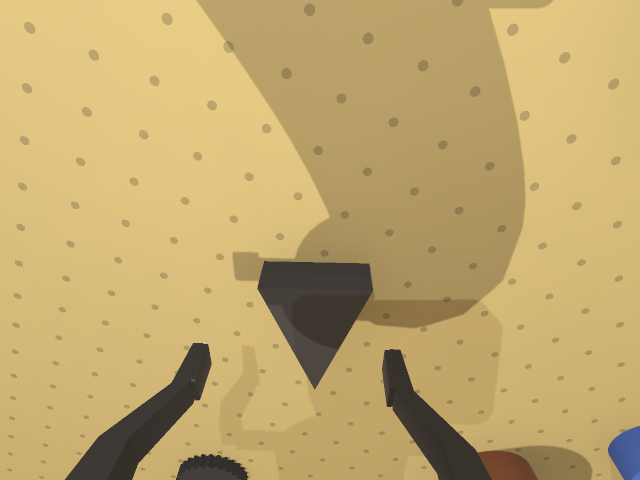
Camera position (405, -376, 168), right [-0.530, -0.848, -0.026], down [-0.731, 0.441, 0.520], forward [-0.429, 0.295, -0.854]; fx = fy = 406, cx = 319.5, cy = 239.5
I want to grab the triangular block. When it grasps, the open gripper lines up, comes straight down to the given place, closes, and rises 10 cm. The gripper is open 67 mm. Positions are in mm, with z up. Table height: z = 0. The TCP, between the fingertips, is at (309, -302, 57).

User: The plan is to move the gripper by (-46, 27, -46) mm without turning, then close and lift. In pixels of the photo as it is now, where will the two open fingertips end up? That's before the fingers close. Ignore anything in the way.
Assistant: (247, 358) and (368, 361)

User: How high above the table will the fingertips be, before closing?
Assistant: 11 mm

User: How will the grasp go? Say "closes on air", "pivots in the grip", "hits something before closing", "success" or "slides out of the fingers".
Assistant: success

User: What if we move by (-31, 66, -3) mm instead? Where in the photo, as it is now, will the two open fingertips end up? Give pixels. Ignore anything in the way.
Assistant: (148, 439) and (288, 443)

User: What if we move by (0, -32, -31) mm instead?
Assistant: (285, 273) and (441, 278)

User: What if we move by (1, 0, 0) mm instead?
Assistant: (208, 351) and (381, 357)

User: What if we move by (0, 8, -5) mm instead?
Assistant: (198, 351) and (364, 356)
